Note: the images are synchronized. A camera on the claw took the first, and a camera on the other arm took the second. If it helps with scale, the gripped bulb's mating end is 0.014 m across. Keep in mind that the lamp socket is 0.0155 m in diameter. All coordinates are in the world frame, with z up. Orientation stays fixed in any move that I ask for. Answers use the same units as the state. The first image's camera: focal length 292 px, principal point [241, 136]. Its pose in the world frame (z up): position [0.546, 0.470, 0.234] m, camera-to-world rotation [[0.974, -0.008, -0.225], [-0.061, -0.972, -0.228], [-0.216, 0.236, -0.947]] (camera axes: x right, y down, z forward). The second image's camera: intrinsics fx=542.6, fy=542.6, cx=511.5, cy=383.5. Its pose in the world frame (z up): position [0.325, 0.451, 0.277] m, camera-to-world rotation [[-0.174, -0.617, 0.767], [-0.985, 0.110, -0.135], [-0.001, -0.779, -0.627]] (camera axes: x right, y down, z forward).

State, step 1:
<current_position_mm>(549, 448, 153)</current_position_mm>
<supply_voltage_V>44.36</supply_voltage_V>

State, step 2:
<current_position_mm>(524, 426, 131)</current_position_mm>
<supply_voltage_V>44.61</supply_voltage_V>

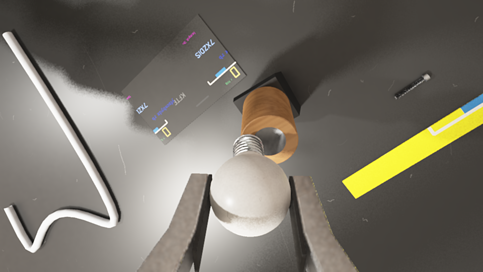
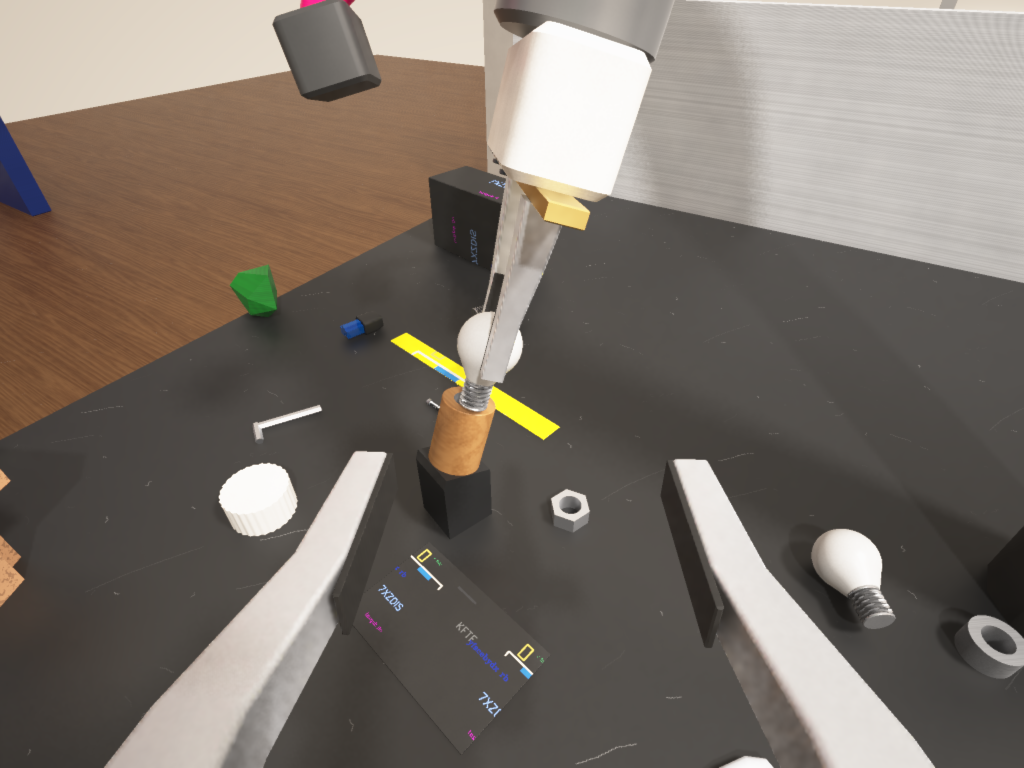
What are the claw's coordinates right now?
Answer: (524, 426, 131)

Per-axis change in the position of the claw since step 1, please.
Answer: (-25, -22, -22)

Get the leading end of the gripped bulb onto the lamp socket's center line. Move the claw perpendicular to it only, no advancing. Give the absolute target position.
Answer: (534, 426, 129)

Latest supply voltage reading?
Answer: 44.61 V
